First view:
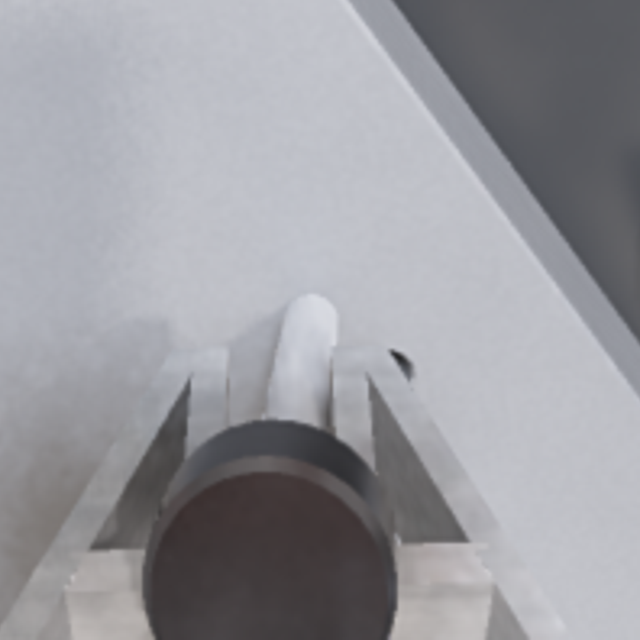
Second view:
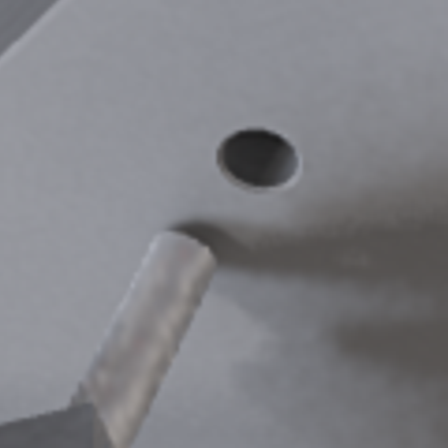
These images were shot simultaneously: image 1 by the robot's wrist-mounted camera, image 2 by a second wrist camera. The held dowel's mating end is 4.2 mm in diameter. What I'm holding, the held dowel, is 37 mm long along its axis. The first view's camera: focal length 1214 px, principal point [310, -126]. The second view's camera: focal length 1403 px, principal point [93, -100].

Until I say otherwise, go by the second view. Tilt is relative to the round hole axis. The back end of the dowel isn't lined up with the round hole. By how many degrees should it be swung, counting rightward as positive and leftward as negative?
+12.8°

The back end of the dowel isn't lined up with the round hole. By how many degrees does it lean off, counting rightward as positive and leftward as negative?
-12.8°

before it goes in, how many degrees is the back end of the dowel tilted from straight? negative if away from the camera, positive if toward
-13.8°

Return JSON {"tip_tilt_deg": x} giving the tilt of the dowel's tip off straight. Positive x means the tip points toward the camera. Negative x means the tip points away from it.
{"tip_tilt_deg": 13.8}

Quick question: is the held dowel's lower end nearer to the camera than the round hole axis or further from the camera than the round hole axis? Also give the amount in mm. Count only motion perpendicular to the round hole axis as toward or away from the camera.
further, 8 mm
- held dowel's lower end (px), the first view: [311, 320]
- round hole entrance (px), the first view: [384, 376]
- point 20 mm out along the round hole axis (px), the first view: [425, 583]
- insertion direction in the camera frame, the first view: [-0.07, -0.27, 0.96]
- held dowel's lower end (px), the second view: [187, 250]
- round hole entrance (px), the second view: [259, 161]
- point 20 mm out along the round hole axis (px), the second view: [209, 442]
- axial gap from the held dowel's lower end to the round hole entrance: 1 mm
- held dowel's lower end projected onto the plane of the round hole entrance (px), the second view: [189, 242]
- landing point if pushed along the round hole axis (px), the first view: [310, 314]

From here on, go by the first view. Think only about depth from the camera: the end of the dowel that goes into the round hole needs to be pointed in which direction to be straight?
Toward the camera
